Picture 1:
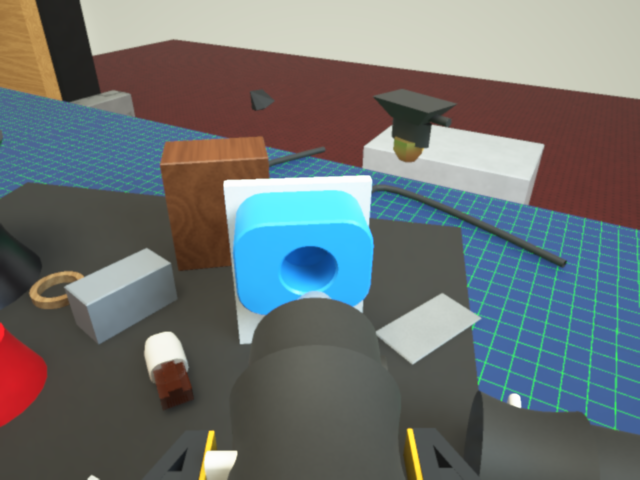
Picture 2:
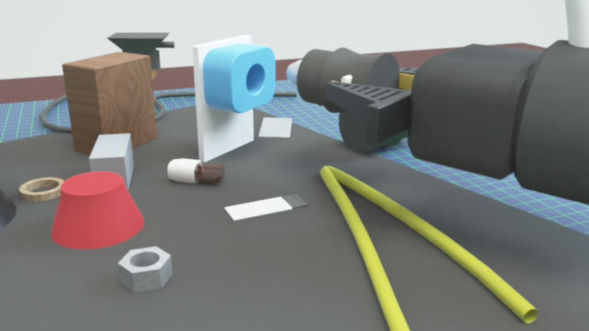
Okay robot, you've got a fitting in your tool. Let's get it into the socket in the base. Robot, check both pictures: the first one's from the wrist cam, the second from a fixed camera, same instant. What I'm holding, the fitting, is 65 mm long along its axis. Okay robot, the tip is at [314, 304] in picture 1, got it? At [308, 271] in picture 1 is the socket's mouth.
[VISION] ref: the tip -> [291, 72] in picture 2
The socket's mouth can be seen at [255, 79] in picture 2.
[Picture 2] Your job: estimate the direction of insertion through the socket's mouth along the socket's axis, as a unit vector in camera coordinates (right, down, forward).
[-0.83, -0.21, 0.51]
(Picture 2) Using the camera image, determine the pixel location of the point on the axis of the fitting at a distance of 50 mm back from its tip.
[359, 84]
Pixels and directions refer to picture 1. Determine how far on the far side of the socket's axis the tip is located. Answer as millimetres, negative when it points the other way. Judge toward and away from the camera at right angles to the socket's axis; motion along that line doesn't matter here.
-8.7
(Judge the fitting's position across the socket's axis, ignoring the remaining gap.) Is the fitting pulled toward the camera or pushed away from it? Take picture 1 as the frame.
pulled
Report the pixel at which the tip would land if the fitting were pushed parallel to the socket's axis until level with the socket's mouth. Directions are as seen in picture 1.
[306, 250]
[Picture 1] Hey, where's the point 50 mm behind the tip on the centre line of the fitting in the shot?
[315, 467]
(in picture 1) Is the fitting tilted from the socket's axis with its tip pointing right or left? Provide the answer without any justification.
Right
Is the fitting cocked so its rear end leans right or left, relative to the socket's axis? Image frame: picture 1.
Left
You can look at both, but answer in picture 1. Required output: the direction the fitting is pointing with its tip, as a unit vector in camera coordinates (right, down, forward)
[-0.02, -0.52, 0.86]
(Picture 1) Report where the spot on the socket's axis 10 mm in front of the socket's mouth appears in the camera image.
[311, 289]
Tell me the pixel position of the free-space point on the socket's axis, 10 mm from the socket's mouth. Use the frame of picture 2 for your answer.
[268, 81]
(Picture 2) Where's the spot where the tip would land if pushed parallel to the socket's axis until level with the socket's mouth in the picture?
[255, 66]
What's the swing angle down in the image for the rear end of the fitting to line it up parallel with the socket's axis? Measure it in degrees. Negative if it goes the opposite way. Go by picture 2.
-1
